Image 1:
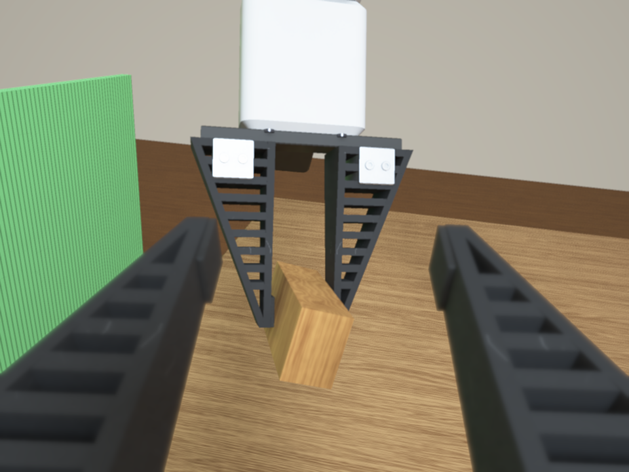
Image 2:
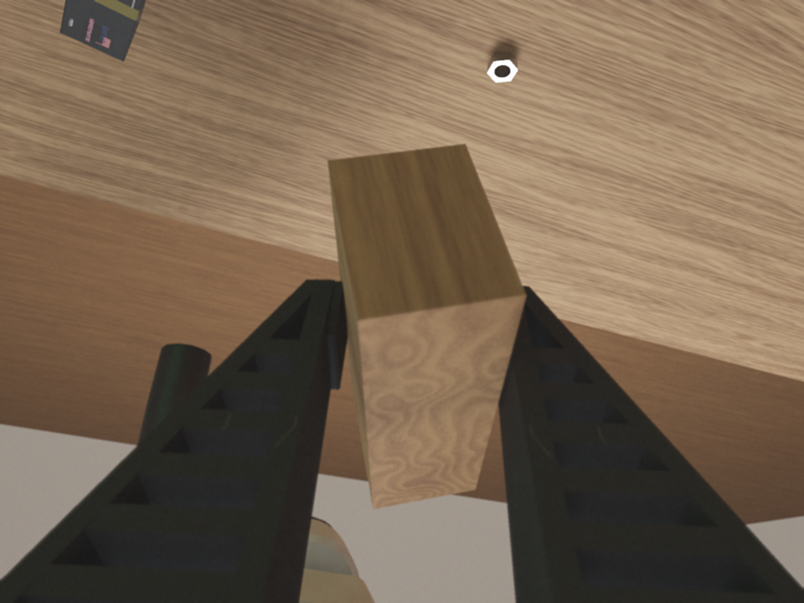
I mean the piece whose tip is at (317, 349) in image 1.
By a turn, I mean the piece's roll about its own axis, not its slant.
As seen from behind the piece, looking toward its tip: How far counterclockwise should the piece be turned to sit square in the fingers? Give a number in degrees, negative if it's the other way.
-13

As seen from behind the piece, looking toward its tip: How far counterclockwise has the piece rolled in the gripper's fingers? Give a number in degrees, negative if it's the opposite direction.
13

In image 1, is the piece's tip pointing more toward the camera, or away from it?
toward

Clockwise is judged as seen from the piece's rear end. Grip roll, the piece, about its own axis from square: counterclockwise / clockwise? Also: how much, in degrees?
13° counterclockwise

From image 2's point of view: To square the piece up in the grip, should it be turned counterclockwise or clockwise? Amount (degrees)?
13° clockwise
